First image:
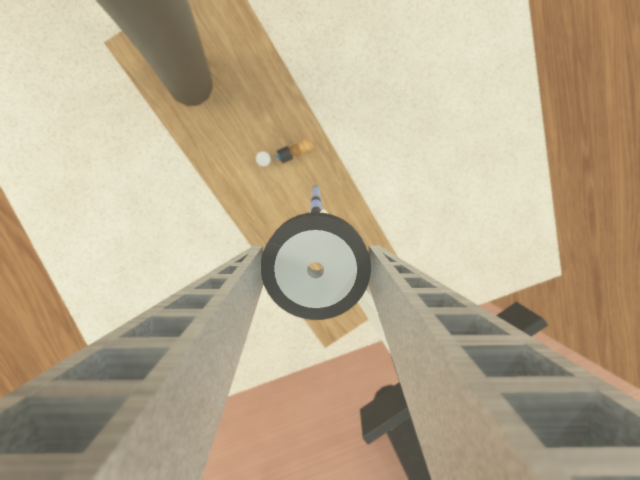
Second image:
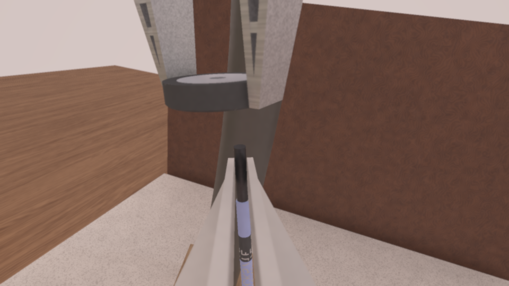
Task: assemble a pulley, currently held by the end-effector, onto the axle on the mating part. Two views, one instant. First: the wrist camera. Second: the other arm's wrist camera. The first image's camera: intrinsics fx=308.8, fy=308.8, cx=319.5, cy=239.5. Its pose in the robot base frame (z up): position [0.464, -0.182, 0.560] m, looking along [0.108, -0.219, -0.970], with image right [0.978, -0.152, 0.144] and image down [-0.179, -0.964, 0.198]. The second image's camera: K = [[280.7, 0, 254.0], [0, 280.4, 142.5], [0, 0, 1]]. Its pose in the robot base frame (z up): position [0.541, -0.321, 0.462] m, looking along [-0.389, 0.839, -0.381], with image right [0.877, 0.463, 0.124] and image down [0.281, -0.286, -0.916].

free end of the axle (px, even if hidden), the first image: (316, 223)
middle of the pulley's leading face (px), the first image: (316, 262)
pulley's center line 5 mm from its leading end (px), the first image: (315, 266)
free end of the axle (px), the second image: (239, 146)
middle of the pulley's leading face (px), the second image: (219, 100)
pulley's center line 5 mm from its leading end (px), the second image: (218, 88)
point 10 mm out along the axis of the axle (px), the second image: (238, 127)
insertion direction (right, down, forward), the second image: [0.03, 0.93, 0.38]
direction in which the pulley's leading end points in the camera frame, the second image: [0.04, 0.94, 0.33]
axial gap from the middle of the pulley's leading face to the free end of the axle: 25.7 mm
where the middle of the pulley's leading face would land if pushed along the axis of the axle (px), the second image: (223, 154)
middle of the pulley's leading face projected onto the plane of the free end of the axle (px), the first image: (316, 245)
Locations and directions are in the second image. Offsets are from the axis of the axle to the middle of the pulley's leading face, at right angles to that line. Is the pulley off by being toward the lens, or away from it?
Toward the lens, 8.6 mm.
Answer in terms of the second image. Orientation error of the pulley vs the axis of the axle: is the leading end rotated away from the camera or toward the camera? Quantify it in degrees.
3° toward
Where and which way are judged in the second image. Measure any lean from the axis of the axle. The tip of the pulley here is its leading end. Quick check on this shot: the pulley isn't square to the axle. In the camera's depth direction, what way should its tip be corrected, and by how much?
Away from the camera, 3°
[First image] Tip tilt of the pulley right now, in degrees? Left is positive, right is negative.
-2°
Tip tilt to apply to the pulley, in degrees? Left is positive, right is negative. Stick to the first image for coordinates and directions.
+2°
